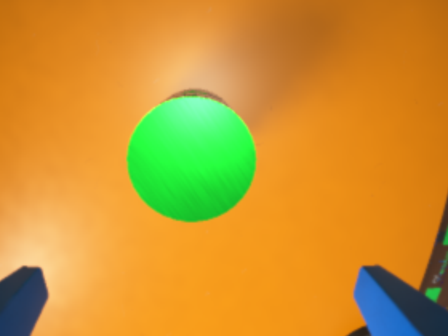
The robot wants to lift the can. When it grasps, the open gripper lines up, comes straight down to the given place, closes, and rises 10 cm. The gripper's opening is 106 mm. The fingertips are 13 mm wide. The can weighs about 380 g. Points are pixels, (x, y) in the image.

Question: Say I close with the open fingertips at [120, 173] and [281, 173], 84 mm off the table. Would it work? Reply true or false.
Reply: true
